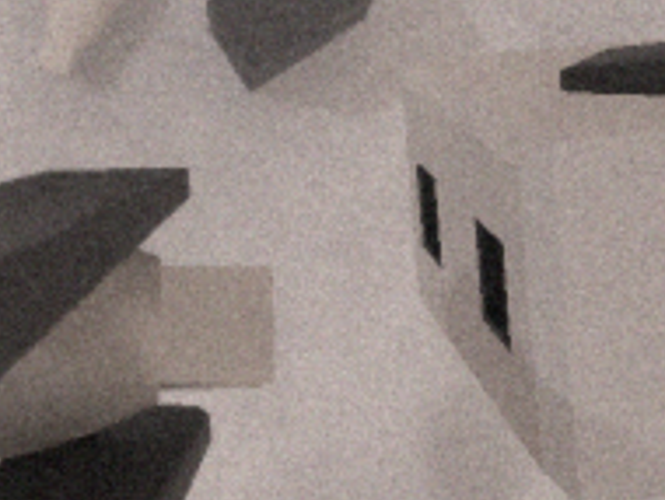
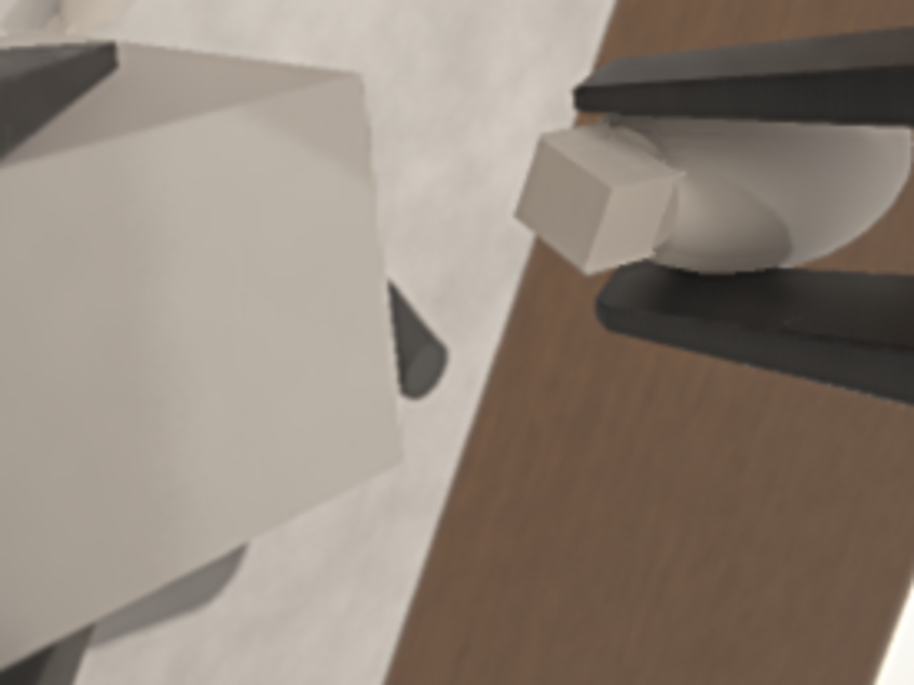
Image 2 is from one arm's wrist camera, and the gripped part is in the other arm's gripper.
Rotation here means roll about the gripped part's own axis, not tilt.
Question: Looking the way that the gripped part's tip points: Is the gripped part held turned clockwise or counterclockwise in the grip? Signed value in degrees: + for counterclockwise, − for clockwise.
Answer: 24
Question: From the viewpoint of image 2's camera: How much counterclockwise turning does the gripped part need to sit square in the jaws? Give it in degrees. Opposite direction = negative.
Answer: 24
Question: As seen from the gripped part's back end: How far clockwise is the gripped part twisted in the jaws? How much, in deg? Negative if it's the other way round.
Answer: -24
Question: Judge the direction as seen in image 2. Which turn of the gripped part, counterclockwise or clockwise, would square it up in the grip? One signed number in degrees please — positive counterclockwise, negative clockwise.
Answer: 24
